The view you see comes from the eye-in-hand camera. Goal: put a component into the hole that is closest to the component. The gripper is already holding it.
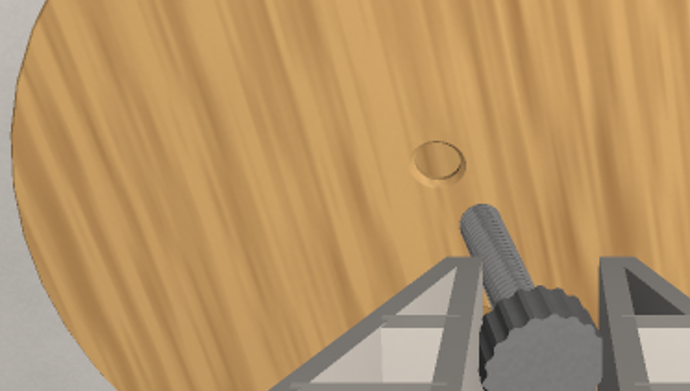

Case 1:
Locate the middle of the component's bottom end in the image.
(479,221)
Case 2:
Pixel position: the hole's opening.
(437,164)
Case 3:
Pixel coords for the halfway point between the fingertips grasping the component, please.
(540,322)
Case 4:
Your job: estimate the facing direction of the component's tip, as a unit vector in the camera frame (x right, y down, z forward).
[-0.26, -0.30, 0.92]
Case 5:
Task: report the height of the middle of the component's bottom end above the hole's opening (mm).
11
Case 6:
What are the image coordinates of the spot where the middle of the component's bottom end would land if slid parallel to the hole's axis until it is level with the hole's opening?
(483,174)
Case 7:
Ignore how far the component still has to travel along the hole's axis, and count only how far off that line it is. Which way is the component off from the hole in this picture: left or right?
right
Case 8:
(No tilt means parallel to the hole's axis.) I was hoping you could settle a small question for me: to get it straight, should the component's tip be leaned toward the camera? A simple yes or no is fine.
Yes
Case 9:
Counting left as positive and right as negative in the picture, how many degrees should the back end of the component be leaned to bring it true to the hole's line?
14.1°
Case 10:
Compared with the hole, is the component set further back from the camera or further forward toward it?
Further back
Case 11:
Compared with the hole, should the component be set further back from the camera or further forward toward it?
Further forward
